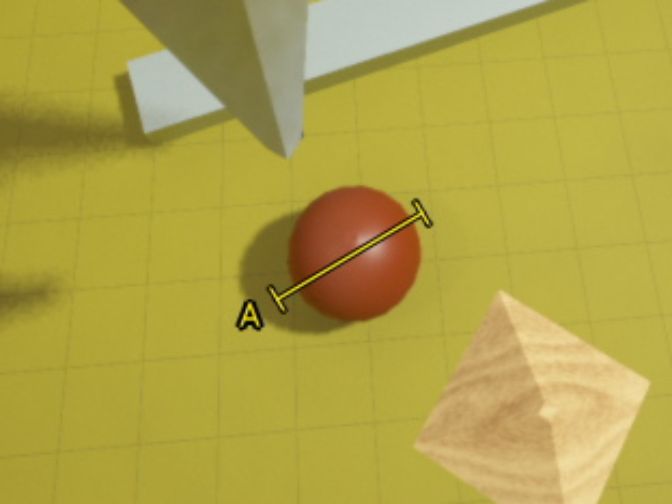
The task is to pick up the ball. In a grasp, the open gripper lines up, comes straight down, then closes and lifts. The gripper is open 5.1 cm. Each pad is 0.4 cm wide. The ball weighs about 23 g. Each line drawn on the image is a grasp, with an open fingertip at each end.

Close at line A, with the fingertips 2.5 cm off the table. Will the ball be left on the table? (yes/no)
no
